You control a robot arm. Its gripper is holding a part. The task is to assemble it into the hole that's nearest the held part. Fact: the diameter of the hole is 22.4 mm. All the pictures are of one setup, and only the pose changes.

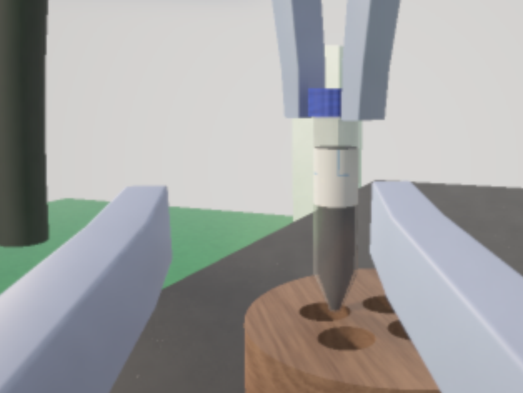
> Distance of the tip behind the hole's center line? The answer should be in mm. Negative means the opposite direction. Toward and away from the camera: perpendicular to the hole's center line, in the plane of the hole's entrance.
0.9
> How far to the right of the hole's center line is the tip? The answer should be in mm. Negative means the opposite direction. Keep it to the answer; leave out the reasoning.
4.5
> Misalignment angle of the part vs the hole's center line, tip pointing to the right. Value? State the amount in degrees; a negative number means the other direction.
0.0
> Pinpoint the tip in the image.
[335, 310]
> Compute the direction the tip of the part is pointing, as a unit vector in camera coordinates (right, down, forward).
[-0.01, 0.99, 0.12]

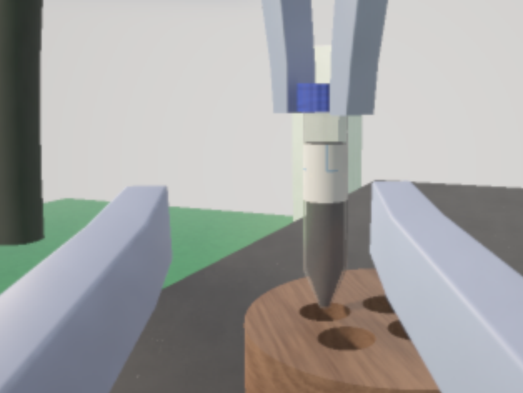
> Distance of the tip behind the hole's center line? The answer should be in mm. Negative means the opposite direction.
0.0
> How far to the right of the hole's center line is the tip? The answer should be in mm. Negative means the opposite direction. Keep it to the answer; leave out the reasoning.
0.0
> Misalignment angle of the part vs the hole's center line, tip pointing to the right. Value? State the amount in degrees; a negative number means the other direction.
0.0
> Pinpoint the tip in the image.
[324, 306]
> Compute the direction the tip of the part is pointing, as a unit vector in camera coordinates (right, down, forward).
[-0.01, 0.99, 0.12]

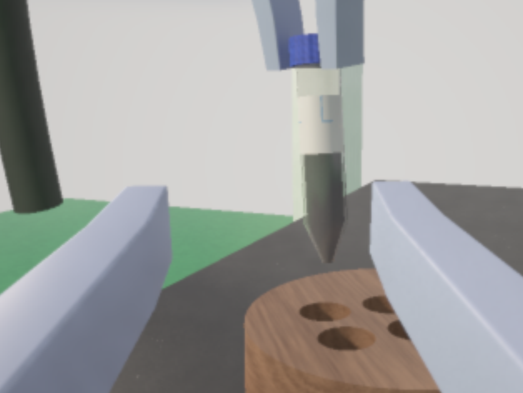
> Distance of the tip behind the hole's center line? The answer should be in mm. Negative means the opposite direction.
1.7
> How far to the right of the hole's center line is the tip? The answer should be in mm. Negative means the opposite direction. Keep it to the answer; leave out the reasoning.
1.2
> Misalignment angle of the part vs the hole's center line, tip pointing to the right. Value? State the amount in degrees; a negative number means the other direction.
3.0
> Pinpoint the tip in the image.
[327, 261]
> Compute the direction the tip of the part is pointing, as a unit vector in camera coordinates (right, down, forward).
[0.05, 1.00, 0.07]
